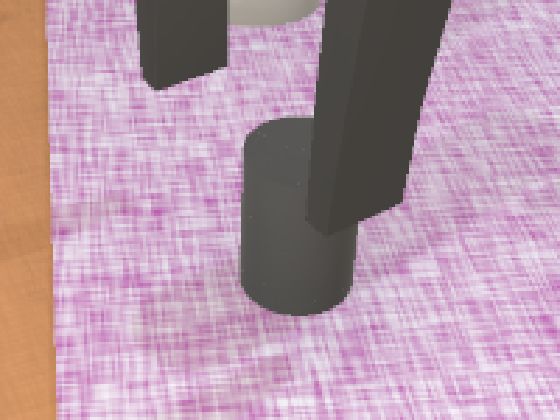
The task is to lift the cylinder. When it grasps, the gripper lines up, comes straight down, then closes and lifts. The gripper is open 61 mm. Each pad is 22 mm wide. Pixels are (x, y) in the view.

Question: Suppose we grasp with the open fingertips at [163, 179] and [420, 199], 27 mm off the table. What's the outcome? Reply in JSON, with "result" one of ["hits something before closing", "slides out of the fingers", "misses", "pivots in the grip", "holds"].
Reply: {"result": "holds"}
